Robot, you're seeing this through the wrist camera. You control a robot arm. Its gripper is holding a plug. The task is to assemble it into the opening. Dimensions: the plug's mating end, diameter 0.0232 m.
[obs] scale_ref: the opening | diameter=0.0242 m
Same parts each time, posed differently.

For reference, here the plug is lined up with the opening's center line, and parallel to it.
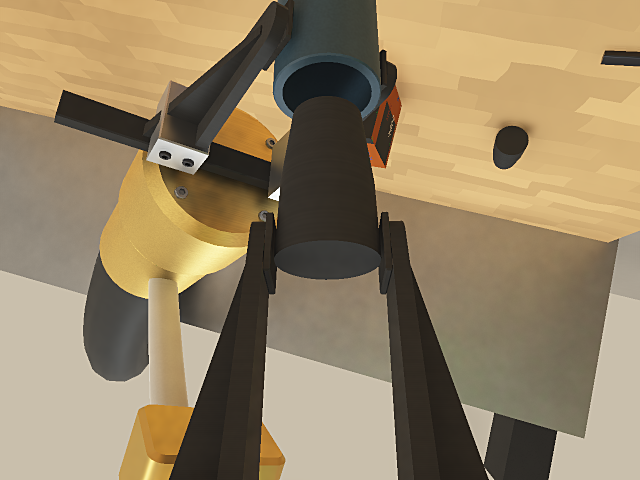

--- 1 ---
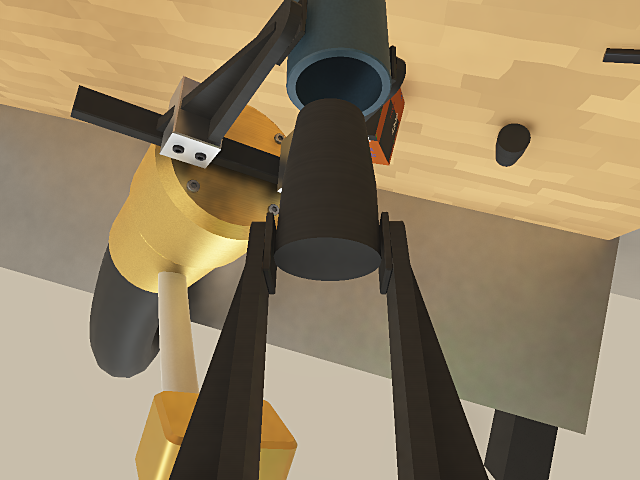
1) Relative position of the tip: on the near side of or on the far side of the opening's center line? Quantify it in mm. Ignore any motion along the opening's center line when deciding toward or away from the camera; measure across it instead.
1.4 mm to the near side
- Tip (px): (330, 122)

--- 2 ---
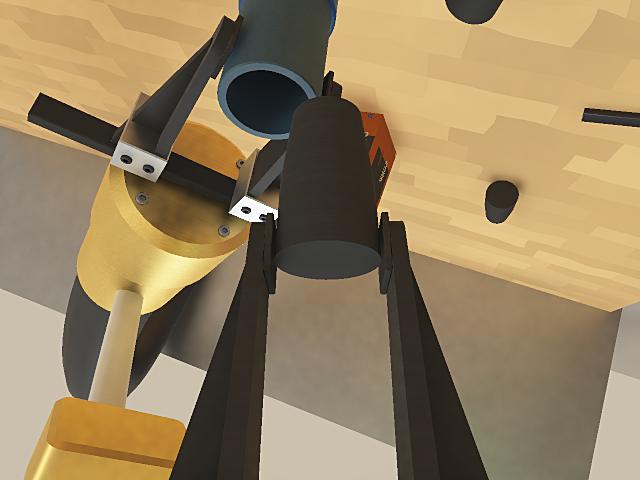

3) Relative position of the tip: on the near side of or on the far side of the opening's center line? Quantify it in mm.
8.0 mm to the near side
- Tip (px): (327, 119)

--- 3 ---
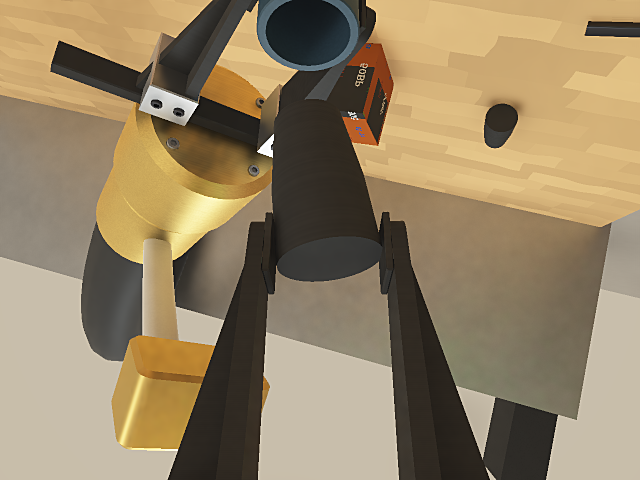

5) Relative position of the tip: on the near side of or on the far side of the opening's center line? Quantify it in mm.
2.6 mm to the far side
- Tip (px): (307, 123)

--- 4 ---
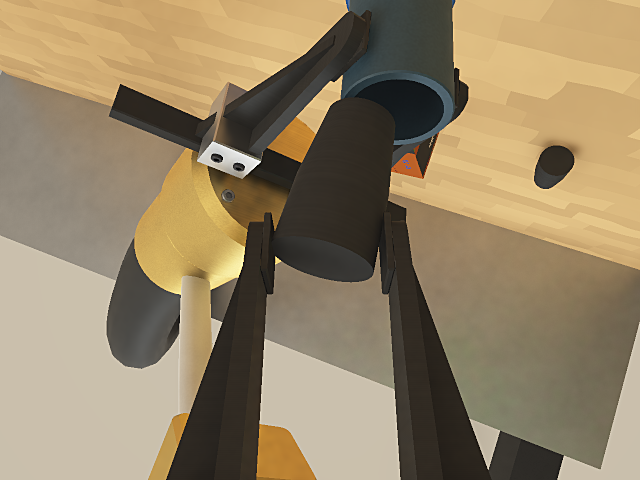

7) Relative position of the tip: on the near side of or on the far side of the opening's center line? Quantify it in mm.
1.5 mm to the far side
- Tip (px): (360, 121)

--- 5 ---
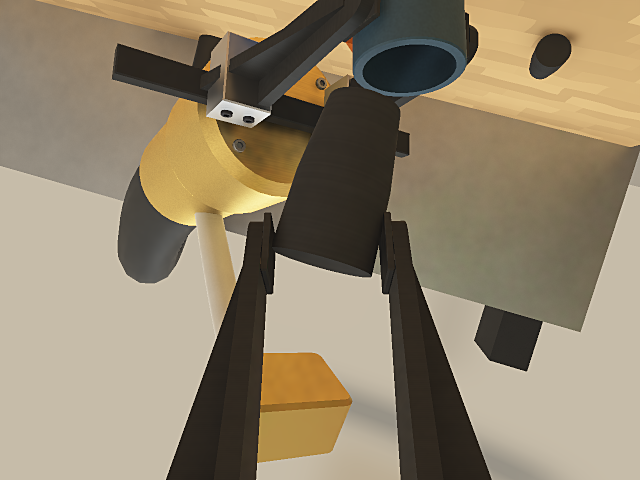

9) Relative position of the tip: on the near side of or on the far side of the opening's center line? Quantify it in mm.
6.6 mm to the near side
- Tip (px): (364, 106)

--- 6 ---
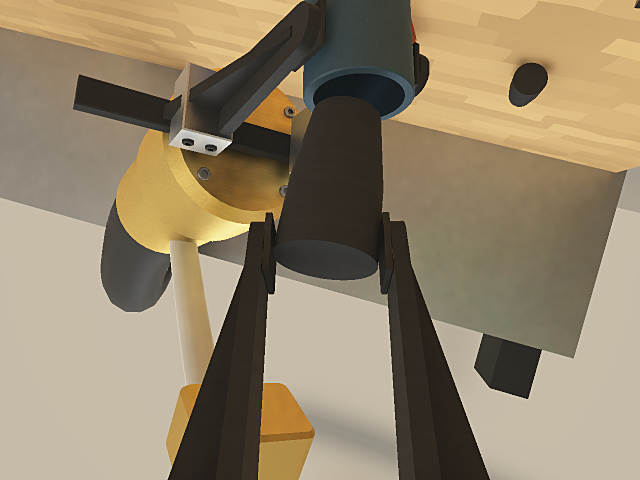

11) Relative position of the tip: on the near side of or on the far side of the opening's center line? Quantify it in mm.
0.4 mm to the far side
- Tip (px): (346, 119)

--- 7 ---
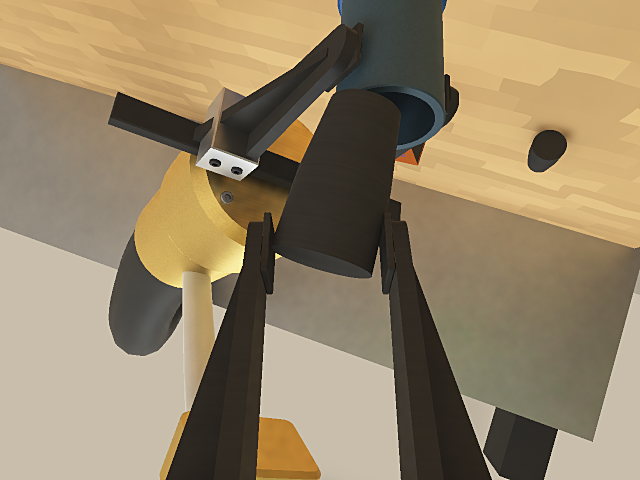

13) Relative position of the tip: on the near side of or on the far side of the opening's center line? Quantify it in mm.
8.5 mm to the near side
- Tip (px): (365, 109)
